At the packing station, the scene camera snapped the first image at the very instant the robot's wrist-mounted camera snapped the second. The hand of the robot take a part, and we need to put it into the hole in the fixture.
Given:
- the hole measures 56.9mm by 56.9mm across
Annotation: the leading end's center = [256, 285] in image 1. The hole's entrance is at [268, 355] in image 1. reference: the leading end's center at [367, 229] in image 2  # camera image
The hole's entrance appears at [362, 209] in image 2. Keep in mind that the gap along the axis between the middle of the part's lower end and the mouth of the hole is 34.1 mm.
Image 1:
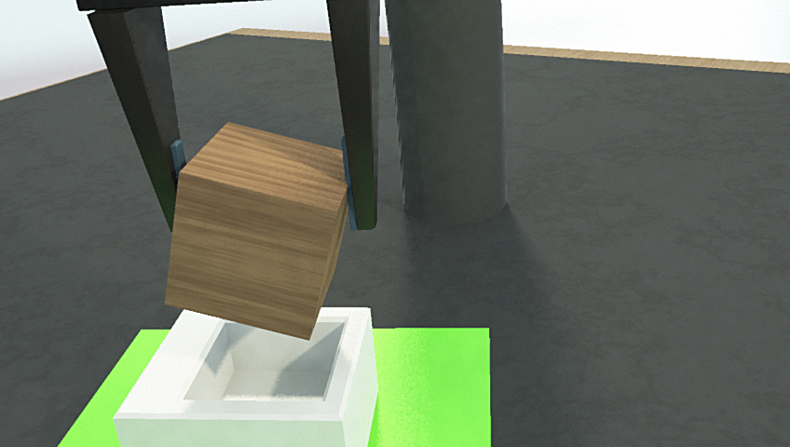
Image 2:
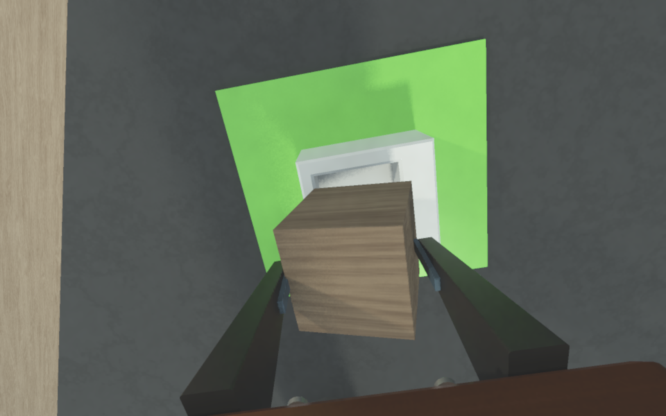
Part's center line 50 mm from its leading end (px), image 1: [275, 175]
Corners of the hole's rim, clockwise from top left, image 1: [224, 319], [344, 318], [321, 397], [180, 396]
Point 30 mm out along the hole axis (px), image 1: [257, 294]
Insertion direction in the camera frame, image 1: [0.07, 0.90, 0.43]
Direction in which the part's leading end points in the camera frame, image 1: [-0.22, 0.87, 0.44]
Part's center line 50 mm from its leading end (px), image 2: [346, 278]
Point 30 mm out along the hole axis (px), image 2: [366, 226]
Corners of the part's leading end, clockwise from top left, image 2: [314, 188], [411, 180], [419, 270], [330, 269]
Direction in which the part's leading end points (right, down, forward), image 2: [0.29, -0.38, 0.88]
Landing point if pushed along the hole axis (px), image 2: [361, 209]
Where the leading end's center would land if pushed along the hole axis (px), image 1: [268, 355]

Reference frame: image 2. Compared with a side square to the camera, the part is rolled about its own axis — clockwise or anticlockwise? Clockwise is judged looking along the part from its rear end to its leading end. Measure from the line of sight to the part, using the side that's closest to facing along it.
Anticlockwise

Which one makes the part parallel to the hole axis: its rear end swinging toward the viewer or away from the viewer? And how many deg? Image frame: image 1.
Away, 6°
